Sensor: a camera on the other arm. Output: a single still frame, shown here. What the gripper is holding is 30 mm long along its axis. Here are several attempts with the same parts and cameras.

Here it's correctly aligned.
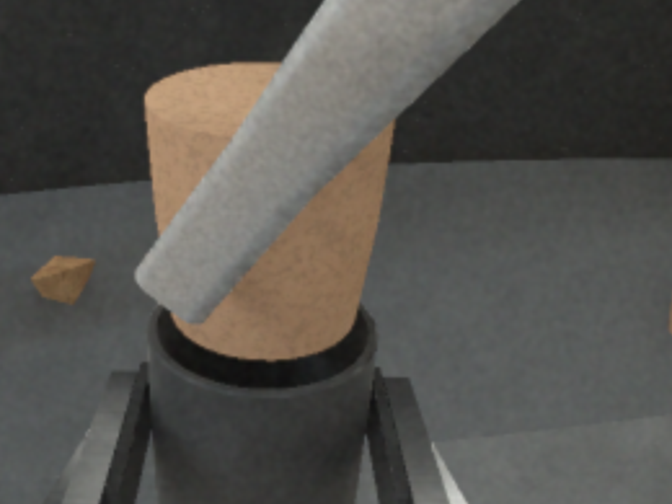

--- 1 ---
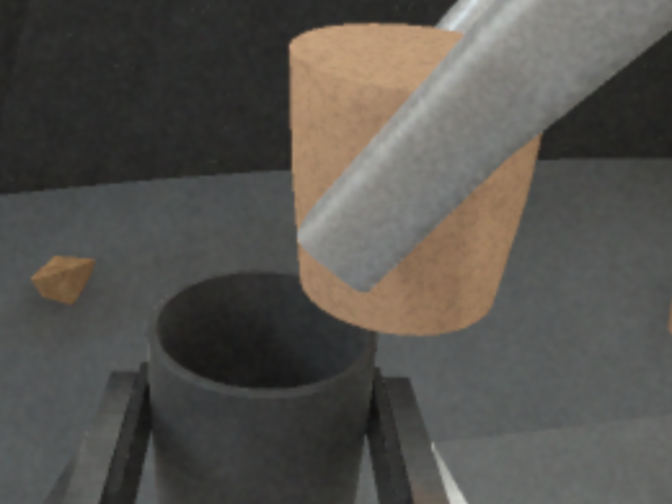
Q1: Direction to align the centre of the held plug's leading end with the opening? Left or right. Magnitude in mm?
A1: 17.3 mm left

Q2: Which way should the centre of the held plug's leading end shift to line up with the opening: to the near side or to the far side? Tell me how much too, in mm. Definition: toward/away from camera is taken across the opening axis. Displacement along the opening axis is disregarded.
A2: 2.9 mm to the far side

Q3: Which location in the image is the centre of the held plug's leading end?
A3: (397, 281)

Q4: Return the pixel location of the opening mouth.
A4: (262, 324)

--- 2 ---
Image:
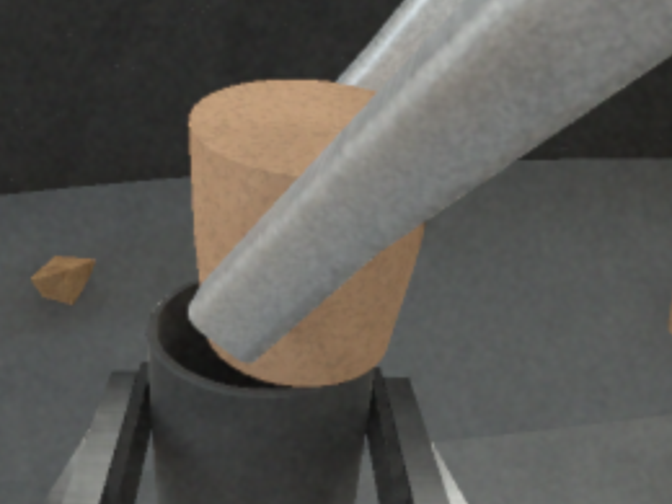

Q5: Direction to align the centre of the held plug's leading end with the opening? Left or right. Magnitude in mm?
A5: 4.8 mm left

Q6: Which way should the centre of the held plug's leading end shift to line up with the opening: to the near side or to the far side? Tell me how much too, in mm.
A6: 1.5 mm to the far side

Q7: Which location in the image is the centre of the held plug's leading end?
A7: (297, 326)

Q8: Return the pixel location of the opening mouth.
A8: (262, 324)

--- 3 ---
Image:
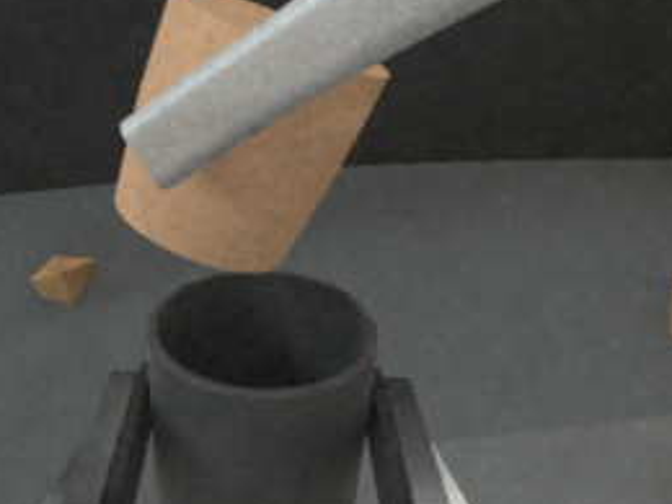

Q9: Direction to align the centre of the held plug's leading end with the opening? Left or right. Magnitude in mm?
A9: 8.8 mm right

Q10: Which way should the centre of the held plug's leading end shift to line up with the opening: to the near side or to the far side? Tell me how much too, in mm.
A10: 8.6 mm to the near side

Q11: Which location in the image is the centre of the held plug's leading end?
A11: (200, 224)

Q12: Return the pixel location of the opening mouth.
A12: (262, 324)

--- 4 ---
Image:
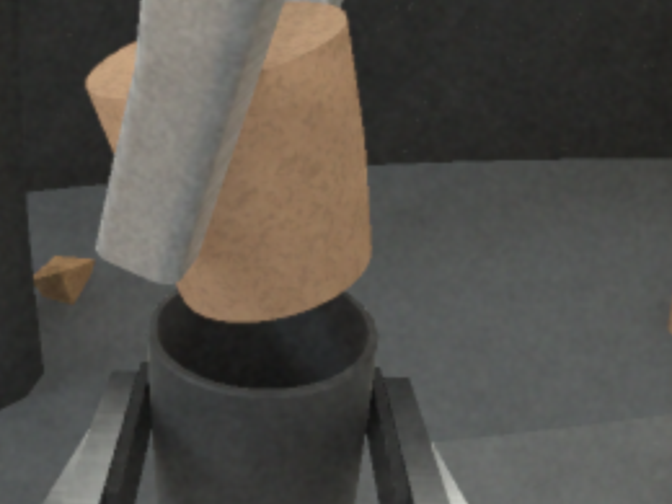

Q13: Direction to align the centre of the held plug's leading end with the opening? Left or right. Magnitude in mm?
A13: 1.2 mm left

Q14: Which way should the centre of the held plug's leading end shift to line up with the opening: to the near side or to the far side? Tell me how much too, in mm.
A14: 3.1 mm to the far side

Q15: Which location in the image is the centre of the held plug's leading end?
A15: (274, 263)

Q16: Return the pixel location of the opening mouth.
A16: (262, 324)

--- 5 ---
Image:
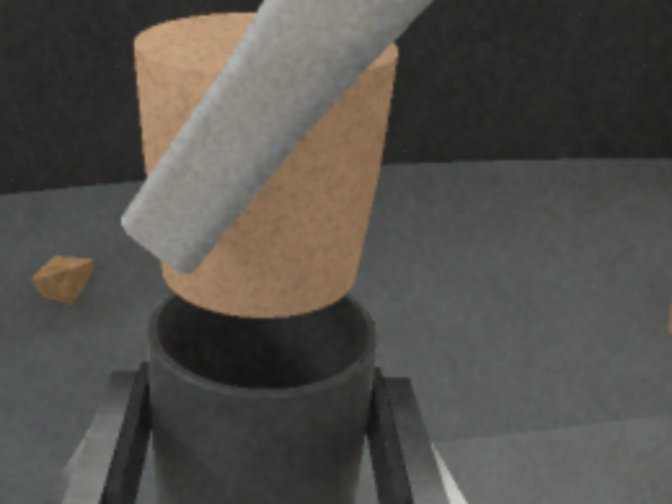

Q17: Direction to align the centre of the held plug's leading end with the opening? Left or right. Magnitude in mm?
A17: 0.8 mm right

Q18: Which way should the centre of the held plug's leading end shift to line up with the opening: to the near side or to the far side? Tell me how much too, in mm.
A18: 2.0 mm to the far side

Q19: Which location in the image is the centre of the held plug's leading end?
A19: (259, 265)

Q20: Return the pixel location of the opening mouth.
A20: (262, 324)

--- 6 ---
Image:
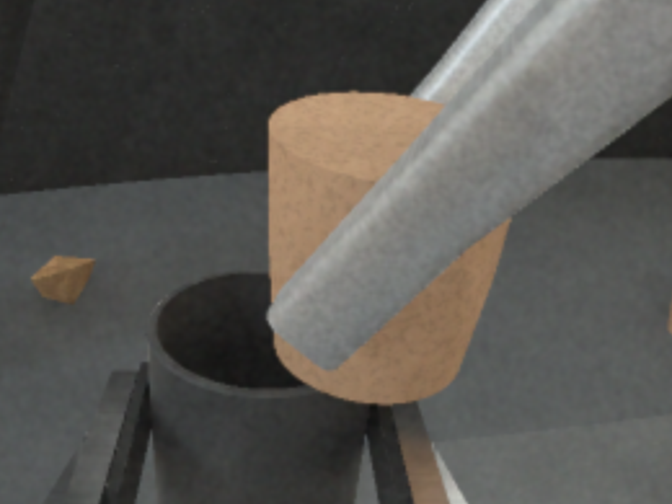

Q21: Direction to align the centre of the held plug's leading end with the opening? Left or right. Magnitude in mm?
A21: 14.4 mm left

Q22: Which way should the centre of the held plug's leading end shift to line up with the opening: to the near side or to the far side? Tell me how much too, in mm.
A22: 4.2 mm to the far side

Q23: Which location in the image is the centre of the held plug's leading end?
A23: (367, 344)

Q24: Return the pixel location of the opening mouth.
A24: (262, 324)

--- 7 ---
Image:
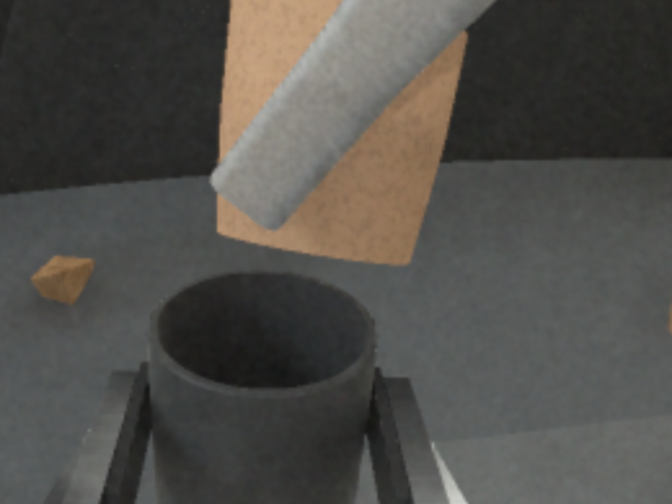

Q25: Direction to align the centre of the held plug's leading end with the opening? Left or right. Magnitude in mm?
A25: 6.1 mm left

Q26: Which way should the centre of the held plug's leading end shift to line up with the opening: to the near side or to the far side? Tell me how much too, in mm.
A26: 1.4 mm to the far side

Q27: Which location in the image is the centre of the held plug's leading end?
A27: (313, 245)

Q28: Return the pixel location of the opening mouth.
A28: (262, 324)
